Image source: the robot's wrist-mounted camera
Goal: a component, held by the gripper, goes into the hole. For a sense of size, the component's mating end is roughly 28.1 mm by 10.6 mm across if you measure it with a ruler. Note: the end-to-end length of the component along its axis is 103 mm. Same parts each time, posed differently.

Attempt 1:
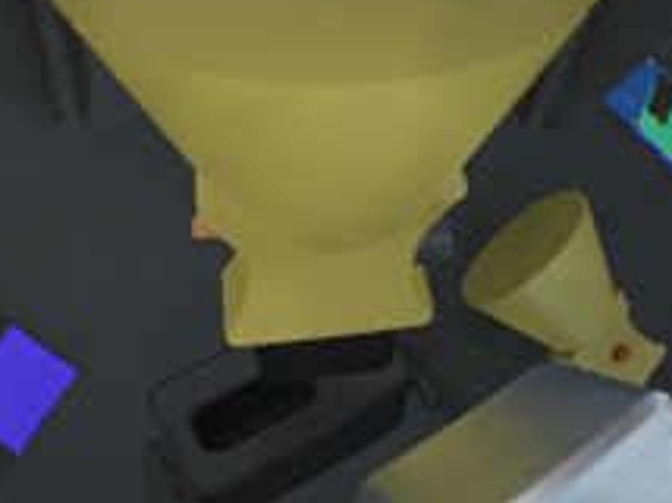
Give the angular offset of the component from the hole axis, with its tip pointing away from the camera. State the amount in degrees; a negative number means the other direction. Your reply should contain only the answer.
-1

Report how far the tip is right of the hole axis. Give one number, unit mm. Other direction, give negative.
+17.4

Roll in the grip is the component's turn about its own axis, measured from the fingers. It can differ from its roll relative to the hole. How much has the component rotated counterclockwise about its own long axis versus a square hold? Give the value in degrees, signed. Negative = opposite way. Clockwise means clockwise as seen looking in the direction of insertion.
+4

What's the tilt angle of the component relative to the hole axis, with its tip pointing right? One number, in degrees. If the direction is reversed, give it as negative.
-3

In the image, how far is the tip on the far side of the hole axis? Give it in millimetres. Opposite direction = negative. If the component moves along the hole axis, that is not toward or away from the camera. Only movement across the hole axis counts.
+1.2
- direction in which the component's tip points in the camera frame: [0.09, 0.65, 0.75]

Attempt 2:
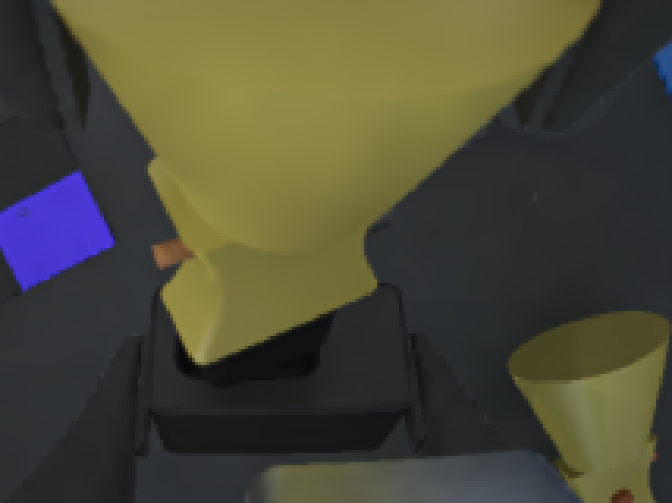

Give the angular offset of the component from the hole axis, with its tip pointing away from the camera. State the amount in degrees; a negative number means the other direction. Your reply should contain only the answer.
-2

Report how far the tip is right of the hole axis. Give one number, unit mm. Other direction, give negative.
+3.2

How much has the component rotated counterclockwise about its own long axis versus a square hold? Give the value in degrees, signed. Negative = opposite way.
+25

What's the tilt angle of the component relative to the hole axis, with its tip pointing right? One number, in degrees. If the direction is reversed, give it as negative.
-2

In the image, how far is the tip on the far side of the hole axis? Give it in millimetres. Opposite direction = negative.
-0.6
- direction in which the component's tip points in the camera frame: [-0.04, 0.64, 0.77]

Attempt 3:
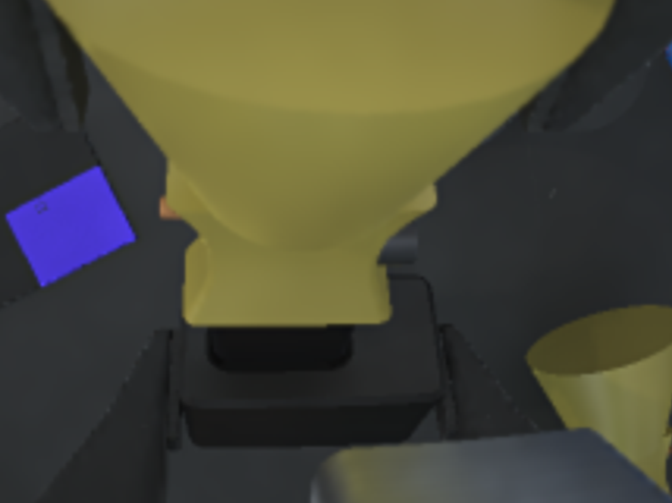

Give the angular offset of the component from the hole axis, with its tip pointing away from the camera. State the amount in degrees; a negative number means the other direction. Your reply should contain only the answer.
0

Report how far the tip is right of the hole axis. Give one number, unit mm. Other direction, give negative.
0.0

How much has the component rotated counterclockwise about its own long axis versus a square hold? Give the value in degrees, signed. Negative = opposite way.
0

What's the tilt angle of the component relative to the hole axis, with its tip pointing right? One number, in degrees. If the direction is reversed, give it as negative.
0

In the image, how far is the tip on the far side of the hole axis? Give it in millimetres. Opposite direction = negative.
0.0
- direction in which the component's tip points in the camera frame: [0.00, 0.61, 0.79]

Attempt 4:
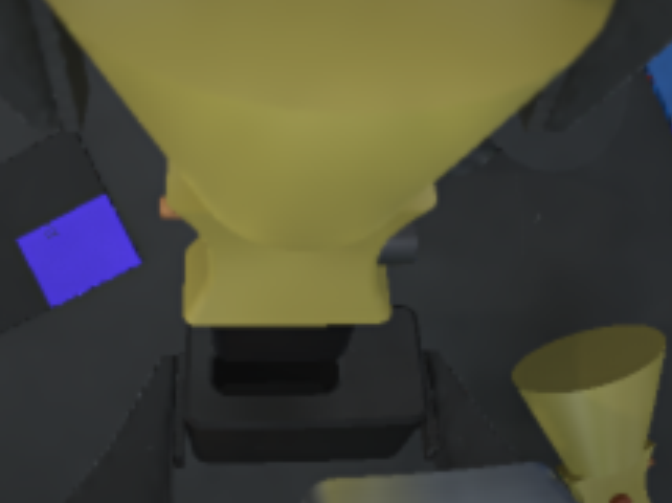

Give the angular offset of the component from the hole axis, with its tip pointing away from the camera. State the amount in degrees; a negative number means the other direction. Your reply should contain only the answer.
0

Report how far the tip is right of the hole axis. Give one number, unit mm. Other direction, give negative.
0.0

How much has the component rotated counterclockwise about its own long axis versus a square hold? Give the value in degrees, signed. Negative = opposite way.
0

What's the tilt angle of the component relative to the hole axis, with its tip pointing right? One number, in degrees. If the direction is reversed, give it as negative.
0

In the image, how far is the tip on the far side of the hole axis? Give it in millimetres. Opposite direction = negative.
0.0
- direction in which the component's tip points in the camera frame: [0.00, 0.61, 0.79]

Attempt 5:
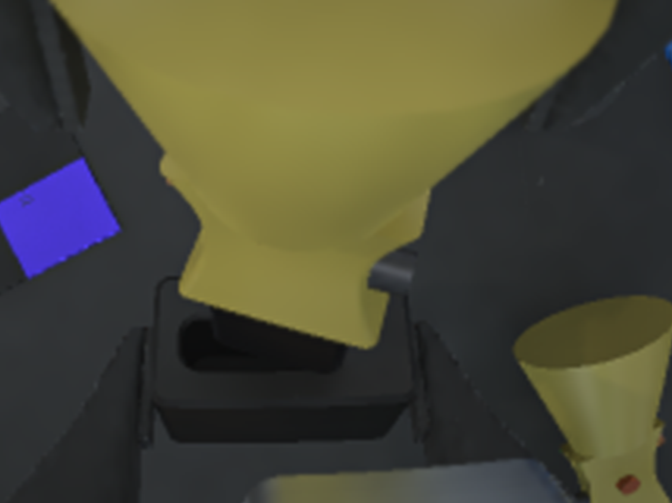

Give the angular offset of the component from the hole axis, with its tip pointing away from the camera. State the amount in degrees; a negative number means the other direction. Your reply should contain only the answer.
-2

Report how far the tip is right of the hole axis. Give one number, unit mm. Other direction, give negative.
+6.1

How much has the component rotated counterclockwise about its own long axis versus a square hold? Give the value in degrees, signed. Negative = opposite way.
-18

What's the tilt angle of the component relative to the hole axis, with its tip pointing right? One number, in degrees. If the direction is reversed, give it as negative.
-1
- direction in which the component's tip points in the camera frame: [0.00, 0.61, 0.79]

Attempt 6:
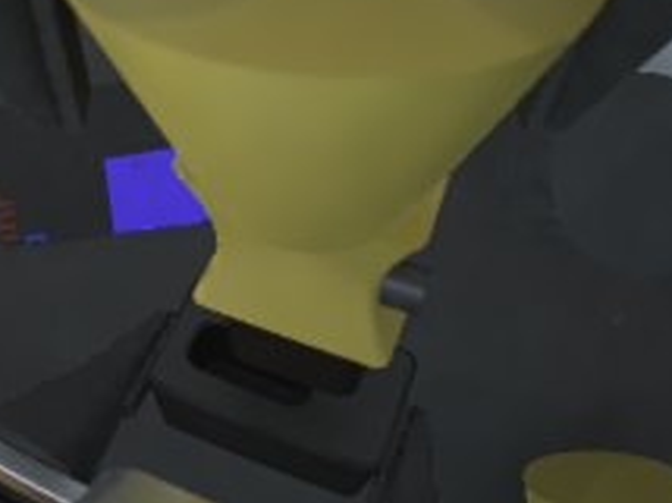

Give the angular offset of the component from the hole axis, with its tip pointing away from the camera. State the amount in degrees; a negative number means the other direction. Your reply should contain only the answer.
-5

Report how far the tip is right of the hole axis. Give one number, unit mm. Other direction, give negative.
+9.5

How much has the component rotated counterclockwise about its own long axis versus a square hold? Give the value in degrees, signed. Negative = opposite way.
-24

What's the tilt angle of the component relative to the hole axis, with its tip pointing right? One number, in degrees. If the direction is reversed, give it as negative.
+2

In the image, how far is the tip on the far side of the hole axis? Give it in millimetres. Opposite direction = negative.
-2.9
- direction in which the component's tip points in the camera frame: [0.03, 0.66, 0.75]

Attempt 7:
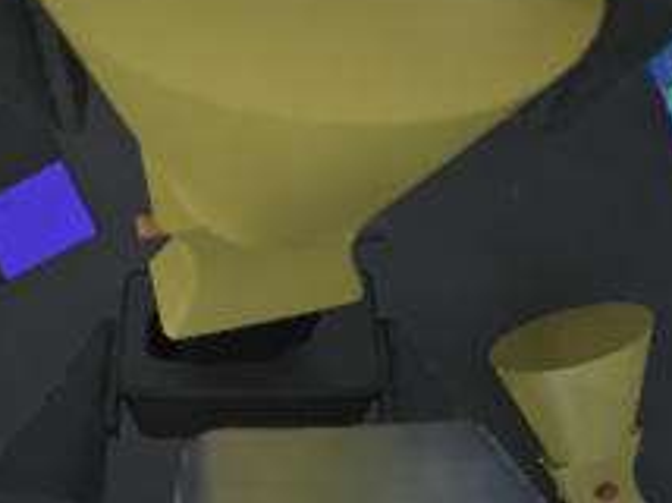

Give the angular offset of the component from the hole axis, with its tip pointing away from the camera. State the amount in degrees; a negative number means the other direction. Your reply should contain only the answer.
+1

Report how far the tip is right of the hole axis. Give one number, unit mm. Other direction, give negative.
+6.3

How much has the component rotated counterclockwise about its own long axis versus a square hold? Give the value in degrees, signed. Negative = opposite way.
+14

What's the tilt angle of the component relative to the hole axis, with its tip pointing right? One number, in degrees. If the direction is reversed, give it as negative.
-4

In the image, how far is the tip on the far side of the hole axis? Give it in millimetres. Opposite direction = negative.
-1.4
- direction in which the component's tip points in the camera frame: [-0.07, 0.60, 0.80]

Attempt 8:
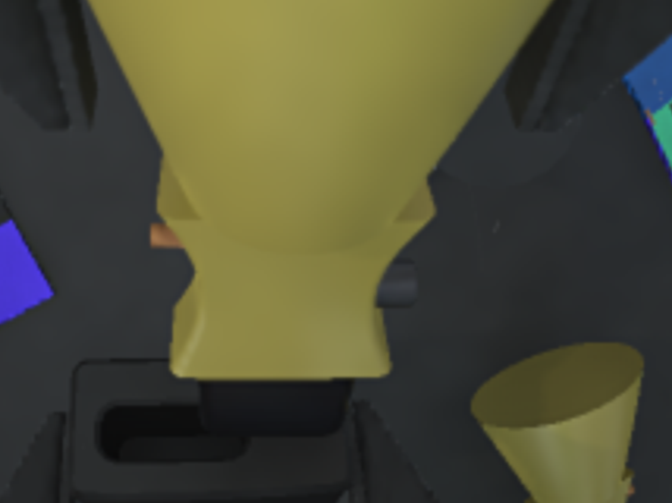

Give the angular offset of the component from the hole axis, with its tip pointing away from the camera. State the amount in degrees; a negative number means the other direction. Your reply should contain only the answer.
-13

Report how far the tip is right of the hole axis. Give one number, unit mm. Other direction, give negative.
+19.9

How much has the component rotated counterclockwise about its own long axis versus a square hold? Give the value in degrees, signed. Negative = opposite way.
0

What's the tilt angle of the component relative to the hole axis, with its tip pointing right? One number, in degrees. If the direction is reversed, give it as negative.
-2

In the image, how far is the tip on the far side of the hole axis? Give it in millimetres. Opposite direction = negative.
+1.2
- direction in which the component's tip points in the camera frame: [-0.02, 0.78, 0.62]
